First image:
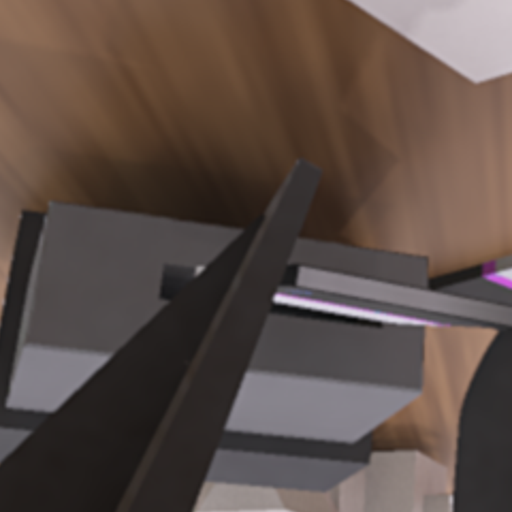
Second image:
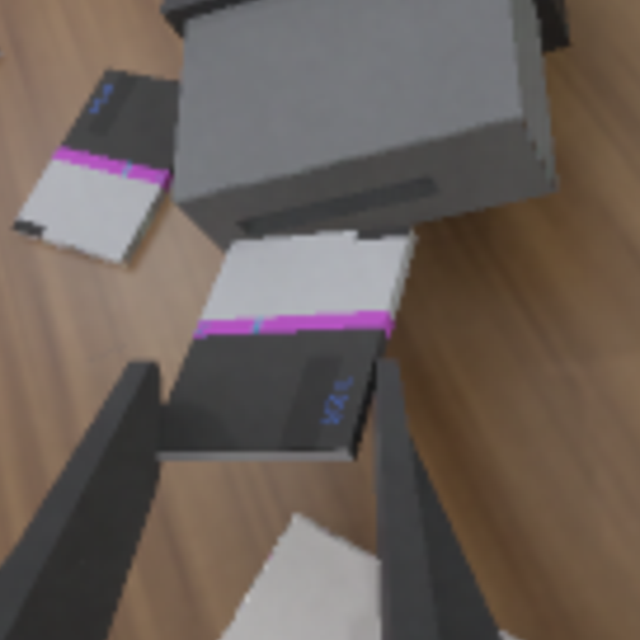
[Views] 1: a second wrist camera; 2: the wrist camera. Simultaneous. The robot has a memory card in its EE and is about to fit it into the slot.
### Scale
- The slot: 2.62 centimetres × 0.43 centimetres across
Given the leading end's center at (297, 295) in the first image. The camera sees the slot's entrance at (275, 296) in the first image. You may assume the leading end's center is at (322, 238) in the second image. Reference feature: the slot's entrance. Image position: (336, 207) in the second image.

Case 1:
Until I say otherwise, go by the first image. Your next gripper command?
Tilt the memory card's back end 8° to the left and 16° toward the top of the picture, pivoting on its leading end. Move the memory card 1.5 mm to the left and 1.1 mm toward the top of the picture. Then push it straight in.
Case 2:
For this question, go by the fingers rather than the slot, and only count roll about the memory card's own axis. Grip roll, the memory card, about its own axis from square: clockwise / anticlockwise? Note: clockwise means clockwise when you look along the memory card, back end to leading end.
Anticlockwise
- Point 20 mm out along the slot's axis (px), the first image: (319, 241)
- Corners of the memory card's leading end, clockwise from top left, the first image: (196, 267), (394, 304), (391, 322), (192, 286)
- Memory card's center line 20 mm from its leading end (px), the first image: (366, 297)
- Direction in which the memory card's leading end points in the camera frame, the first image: [-0.47, 0.13, 0.87]
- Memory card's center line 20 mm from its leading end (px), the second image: (278, 366)
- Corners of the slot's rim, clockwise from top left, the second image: (235, 221), (430, 175), (441, 193), (250, 237)
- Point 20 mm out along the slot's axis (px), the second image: (337, 352)
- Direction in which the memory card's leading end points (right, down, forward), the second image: [0.23, -0.71, 0.67]
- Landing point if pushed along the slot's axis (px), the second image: (322, 205)
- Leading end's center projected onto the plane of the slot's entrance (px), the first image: (287, 307)
